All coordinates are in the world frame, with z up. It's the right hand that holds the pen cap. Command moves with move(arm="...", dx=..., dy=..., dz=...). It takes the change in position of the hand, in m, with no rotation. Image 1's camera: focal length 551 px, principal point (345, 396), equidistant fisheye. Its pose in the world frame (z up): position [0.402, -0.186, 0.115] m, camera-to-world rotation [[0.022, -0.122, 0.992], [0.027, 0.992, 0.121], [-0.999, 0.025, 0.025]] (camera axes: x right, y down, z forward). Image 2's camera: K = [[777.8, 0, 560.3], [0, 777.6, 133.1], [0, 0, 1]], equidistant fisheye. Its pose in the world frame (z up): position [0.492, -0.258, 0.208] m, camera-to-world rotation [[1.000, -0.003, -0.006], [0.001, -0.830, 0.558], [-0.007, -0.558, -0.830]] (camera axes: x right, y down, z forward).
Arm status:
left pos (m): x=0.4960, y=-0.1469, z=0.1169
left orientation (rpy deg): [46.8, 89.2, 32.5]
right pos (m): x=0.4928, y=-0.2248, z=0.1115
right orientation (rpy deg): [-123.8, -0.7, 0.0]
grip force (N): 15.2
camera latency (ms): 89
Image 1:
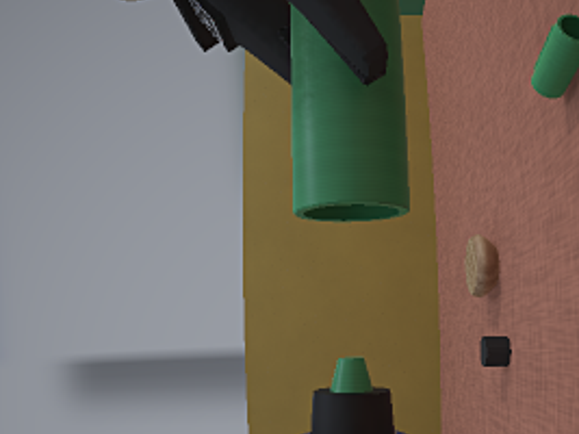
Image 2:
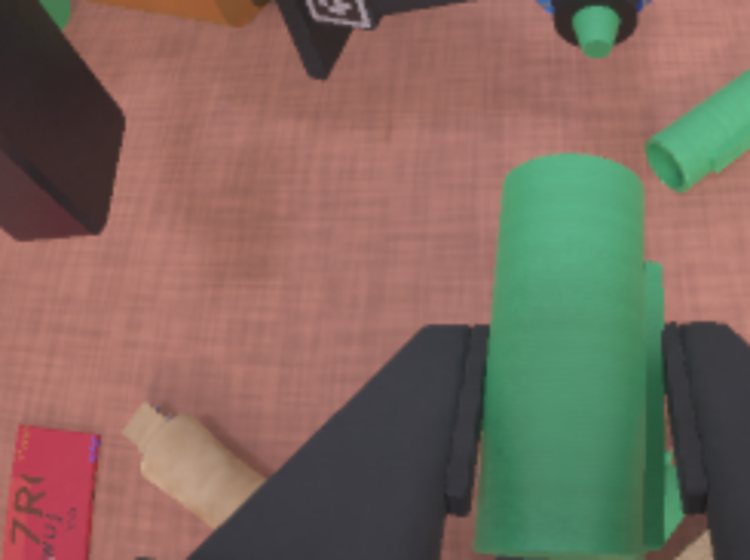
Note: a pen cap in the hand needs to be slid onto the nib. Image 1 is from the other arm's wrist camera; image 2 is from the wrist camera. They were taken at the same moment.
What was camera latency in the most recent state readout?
89 ms
